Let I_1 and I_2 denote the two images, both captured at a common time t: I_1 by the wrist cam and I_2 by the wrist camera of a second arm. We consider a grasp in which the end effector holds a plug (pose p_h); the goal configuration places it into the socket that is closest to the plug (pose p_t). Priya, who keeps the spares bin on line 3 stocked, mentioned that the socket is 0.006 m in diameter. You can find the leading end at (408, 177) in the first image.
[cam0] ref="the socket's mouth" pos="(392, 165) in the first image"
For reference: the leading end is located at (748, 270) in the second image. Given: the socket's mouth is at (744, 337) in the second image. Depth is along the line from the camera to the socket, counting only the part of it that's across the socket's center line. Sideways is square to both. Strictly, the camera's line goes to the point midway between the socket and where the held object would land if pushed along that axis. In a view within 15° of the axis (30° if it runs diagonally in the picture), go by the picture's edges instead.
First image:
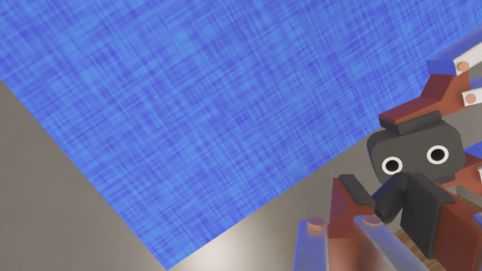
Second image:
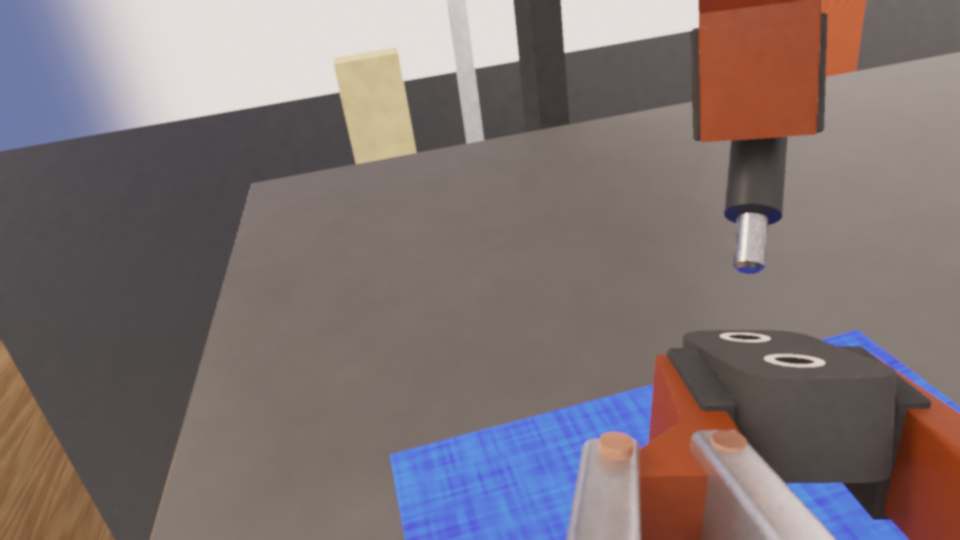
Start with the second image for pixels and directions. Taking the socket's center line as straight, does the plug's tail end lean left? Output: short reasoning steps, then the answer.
Leading end at (748, 270)
20 mm back along its center line: (756, 172)
If it were straight, that would be at (751, 159)
The difference has a component of 5.4 px right
At about 5.8 px/mm, that's 5.4 / 5.8 = 0.9 mm
Its tail end leans asin(0.9 / 20) = 3° that way, so its leading end points left
Answer: No
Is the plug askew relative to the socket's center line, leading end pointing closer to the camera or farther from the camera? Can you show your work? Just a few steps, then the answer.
If it were straight, the plug would be seen about 85° from end-on
It's seen about 110° from end-on
Its tail end leans 110 - 85 = 25° farther from the camera, so its leading end points closer to the camera
Answer: Closer
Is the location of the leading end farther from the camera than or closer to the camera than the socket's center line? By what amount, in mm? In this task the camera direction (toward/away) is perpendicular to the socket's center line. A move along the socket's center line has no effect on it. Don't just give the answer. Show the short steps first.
The second image: leading end at (748, 270), socket at (744, 337)
The first image: leading end at (408, 177), socket at (392, 165)
Let g be the gap along the axis, d the offset away from the second image's camera, and s the offset to the right in the second image
s ≈ 0.3 mm
In the second image it looks 12.2 mm out along the axis: 0.98 g + 0.18 d = 12.2
In the first image it looks 3.4 mm across the axis (right is positive): -0.82 d + 0.58 s = 3.4
Solving: g = 13.2 mm, d = -3.9 mm
Answer: Closer, 3.9 mm
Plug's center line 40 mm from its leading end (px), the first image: (382, 207)
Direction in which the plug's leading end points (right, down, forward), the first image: [0.60, -0.17, 0.78]
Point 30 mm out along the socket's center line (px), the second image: (749, 177)
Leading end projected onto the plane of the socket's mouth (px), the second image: (746, 341)
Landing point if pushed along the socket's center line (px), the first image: (401, 166)
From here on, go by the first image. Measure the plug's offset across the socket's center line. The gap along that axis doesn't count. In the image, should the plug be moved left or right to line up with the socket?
Left
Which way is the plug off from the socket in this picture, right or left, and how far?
Right, 3.4 mm
